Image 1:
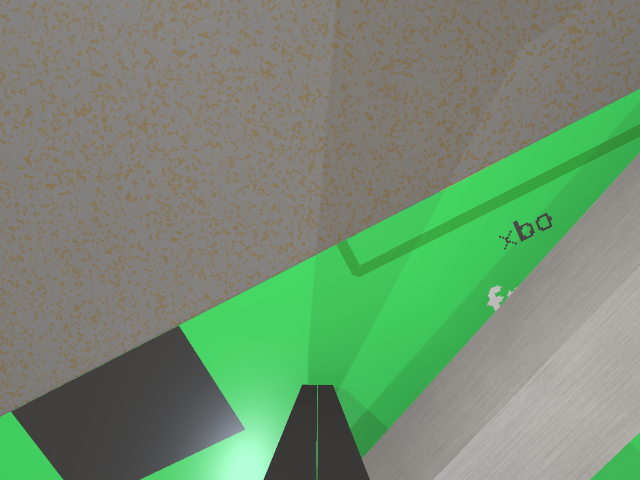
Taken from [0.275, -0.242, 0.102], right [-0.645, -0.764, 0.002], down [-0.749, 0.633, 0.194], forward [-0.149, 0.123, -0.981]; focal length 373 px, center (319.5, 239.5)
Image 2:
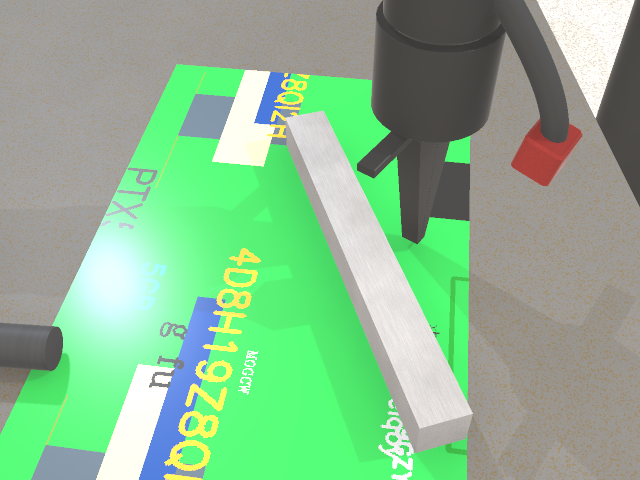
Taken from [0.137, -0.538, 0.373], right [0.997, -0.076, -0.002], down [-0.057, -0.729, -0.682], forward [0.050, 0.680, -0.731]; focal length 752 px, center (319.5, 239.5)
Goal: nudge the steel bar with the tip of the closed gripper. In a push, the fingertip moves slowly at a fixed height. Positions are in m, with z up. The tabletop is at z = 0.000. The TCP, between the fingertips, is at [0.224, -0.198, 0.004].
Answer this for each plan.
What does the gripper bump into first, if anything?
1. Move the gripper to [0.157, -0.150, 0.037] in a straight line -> The steel bar
